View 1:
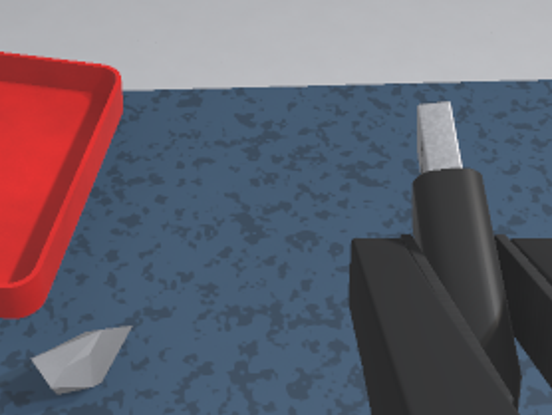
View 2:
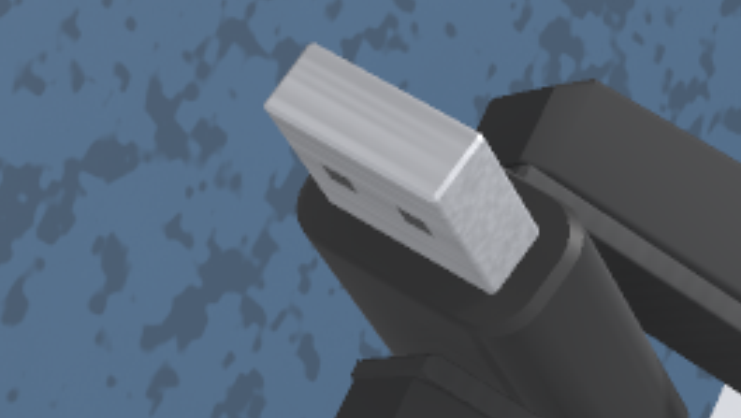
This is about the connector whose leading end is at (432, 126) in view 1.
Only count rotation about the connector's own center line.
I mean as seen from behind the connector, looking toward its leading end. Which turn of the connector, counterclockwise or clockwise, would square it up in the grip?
Clockwise
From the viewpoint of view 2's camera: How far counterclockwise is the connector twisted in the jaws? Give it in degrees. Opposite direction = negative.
-11
